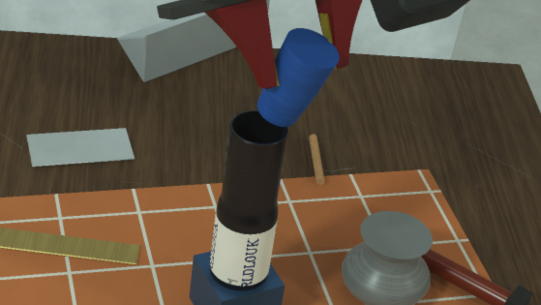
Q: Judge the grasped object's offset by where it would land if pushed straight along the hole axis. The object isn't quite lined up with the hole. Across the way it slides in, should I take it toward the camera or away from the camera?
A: toward
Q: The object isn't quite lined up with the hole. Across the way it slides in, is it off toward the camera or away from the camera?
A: away
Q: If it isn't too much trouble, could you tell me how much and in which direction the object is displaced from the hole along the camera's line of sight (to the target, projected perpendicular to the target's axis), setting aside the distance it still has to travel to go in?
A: 11.2 mm away from the camera
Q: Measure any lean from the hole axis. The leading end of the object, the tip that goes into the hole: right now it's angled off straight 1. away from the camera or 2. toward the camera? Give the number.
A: 1
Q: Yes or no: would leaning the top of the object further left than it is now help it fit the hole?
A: yes
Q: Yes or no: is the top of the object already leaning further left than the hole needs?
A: no
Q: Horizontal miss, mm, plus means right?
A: 7.8 mm
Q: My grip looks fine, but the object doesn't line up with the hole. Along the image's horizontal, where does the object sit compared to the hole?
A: To the right of it.
